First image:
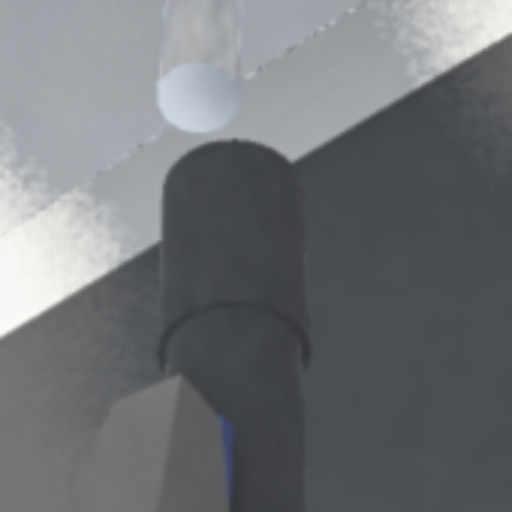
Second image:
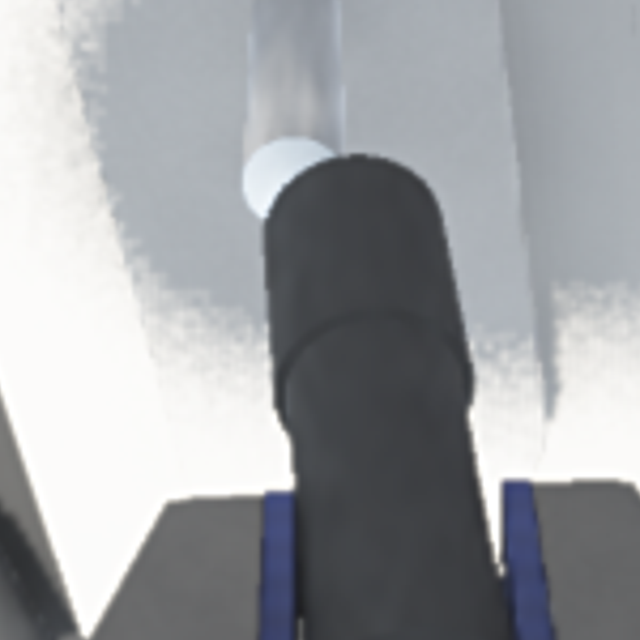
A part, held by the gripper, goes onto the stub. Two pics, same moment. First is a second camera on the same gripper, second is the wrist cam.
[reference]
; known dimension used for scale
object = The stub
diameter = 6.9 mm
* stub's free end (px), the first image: (198, 98)
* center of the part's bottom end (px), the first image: (232, 193)
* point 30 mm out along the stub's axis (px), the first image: (184, 359)
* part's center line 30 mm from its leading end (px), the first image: (235, 492)
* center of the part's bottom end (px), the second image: (352, 232)
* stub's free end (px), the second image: (294, 183)
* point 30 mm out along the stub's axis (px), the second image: (291, 455)
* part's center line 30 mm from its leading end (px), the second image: (393, 536)
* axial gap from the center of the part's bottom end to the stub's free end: 8.8 mm
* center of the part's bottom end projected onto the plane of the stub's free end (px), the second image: (350, 163)
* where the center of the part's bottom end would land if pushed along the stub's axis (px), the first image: (234, 125)
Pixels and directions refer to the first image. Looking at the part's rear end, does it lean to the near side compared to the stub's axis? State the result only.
no
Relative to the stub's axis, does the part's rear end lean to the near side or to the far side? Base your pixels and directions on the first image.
far side
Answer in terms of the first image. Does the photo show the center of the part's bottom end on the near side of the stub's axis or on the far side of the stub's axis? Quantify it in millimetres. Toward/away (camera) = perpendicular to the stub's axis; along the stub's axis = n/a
far side, 2.5 mm
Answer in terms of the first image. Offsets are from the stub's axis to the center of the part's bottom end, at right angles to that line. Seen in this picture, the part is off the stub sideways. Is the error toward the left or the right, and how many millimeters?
Toward the right, 3.1 mm
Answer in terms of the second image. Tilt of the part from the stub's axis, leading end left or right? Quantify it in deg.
left, 3°
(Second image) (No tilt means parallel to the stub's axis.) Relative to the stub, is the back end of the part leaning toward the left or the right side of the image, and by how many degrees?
Toward the right side, 3 degrees
